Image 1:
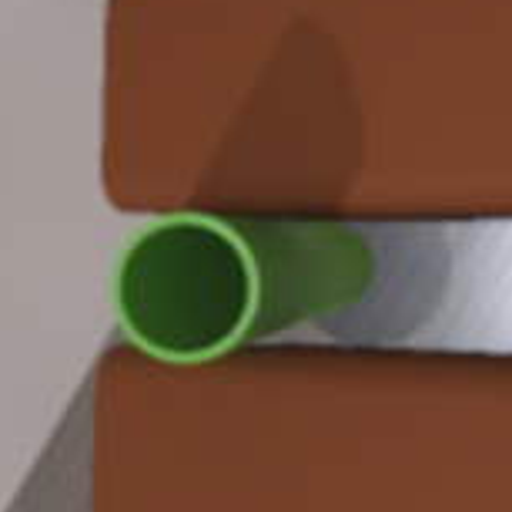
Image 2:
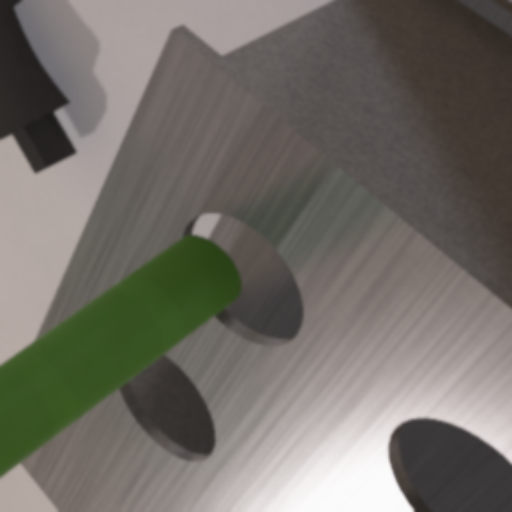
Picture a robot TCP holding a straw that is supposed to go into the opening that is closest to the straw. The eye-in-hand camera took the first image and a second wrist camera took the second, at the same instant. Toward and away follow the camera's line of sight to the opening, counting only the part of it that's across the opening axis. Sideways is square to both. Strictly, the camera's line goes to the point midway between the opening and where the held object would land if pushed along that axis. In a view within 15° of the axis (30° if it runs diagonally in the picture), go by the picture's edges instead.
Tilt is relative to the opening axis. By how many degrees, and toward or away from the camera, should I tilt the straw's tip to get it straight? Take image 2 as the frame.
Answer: 2.0 degrees, toward the camera.
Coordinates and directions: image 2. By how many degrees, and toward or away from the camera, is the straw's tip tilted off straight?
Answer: 2.0 degrees, away from the camera.
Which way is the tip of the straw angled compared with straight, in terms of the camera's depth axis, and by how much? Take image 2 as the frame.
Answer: Away from the camera, 2.0°
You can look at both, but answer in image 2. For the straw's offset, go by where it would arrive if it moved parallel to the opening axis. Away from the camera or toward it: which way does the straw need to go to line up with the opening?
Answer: toward
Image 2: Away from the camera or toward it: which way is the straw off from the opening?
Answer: away
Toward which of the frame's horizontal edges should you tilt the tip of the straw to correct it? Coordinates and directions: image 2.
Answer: Toward the bottom edge
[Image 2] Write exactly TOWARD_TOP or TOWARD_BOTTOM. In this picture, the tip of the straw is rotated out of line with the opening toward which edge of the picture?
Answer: TOWARD_TOP
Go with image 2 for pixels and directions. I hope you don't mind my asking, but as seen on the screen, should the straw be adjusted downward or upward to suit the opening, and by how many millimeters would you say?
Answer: Downward, 2.2 mm
